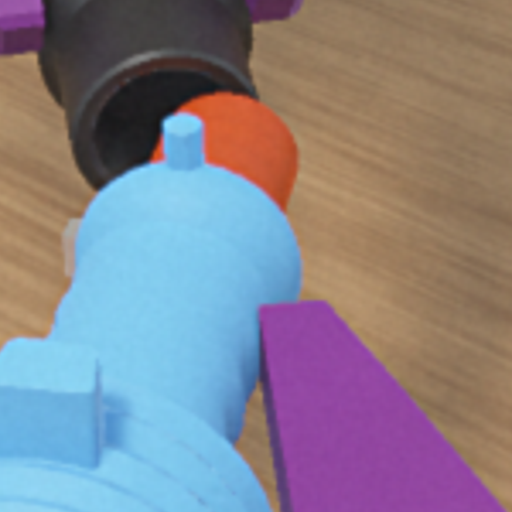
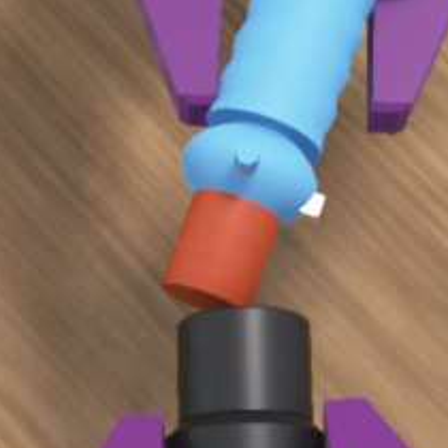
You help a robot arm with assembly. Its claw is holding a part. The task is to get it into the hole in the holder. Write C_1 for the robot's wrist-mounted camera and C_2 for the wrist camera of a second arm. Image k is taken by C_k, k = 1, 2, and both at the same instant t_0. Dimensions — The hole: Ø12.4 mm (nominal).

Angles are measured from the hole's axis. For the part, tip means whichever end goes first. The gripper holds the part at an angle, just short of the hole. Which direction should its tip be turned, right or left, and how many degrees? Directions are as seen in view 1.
Left, 20 degrees
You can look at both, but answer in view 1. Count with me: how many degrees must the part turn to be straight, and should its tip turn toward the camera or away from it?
7 degrees, toward the camera.
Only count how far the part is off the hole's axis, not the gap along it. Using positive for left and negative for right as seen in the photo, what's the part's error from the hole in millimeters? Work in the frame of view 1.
-5 mm
